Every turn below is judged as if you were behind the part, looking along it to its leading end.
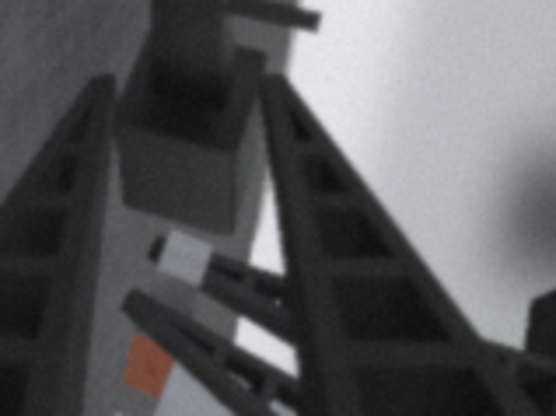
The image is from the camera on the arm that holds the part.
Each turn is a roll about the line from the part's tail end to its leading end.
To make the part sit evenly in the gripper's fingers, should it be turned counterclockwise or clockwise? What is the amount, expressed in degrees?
counterclockwise, 18°

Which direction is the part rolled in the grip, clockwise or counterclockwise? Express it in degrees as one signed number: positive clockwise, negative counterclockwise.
+18
